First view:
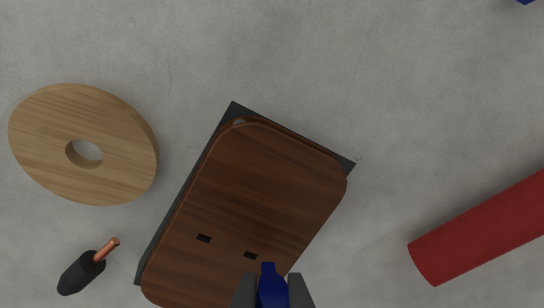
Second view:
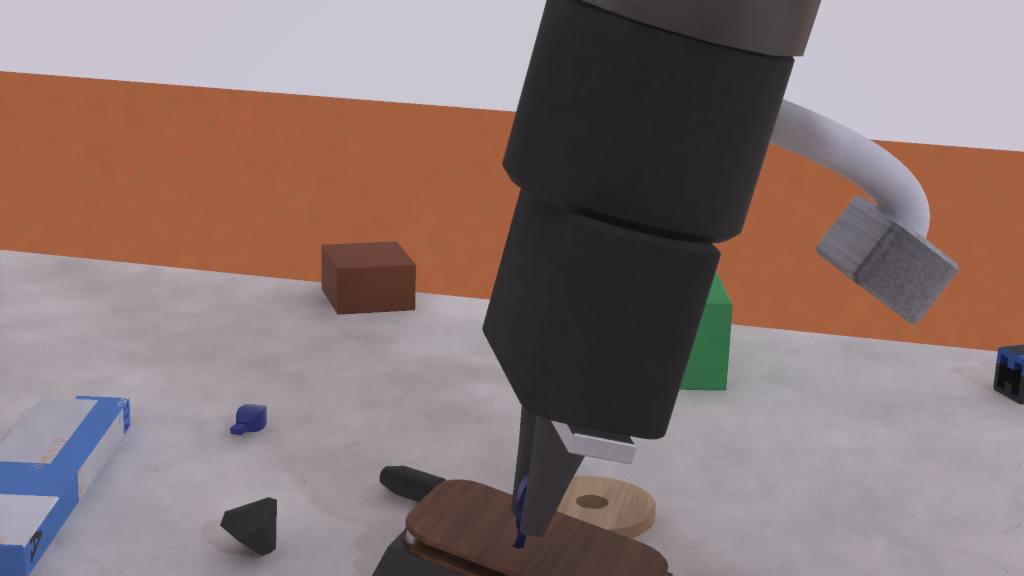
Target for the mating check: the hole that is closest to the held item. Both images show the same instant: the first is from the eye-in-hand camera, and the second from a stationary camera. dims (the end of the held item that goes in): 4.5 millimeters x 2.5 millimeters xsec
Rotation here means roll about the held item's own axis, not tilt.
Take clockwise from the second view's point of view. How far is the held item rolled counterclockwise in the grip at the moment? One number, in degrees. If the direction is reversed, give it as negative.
-9.8
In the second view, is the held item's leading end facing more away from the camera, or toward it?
Away
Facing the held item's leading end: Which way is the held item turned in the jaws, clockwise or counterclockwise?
Counterclockwise
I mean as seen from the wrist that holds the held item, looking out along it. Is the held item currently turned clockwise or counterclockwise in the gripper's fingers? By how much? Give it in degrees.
9.8 degrees clockwise
